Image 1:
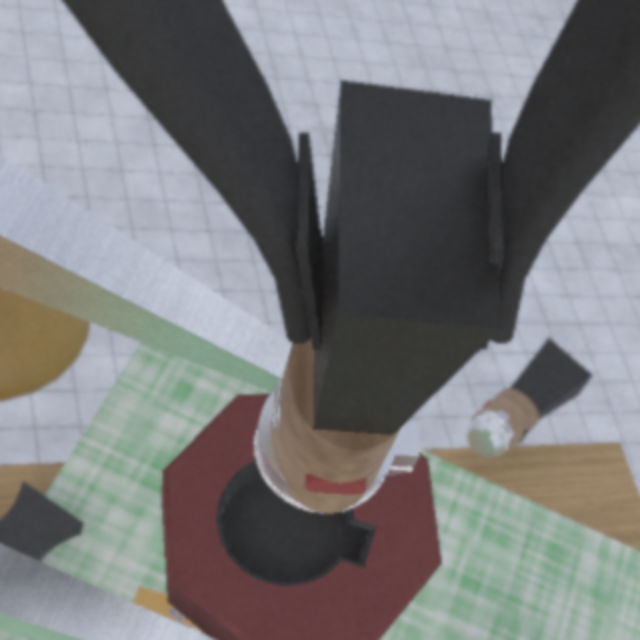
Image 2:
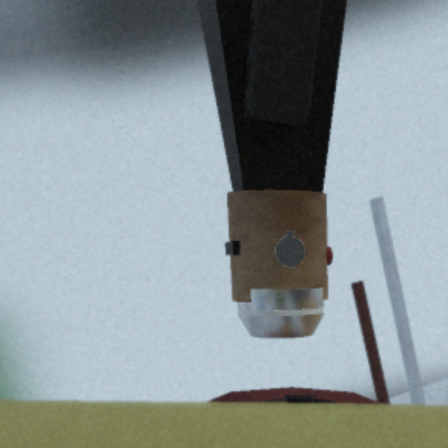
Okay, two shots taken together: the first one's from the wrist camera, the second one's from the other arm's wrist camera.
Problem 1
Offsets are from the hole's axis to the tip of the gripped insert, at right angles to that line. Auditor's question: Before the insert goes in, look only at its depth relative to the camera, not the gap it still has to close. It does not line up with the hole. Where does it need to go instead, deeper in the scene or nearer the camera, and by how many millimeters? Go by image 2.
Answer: Nearer the camera, 1.8 mm
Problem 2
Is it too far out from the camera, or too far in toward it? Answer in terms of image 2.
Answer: Too far out from the camera, 1.8 mm.
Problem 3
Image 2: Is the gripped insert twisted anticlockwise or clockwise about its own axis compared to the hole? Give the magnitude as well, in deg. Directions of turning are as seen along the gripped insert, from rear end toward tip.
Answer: anticlockwise, 16 degrees
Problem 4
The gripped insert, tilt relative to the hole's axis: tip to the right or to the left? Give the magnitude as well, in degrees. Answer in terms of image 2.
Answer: right, 2 degrees
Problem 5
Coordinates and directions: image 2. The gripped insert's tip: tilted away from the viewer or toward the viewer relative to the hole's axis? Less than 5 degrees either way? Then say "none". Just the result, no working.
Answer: none
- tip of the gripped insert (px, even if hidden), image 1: [317, 461]
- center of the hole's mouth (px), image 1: [286, 519]
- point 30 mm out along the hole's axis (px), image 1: [307, 457]
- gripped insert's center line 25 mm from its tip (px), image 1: [343, 395]
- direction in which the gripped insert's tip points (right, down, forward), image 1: [-0.21, 0.35, 0.91]
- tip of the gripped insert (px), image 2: [282, 334]
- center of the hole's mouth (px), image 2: [300, 408]
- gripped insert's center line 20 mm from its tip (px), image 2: [279, 252]
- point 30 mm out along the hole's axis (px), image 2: [301, 288]
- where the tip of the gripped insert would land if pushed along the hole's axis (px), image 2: [282, 406]
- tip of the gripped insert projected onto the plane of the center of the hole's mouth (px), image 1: [304, 498]
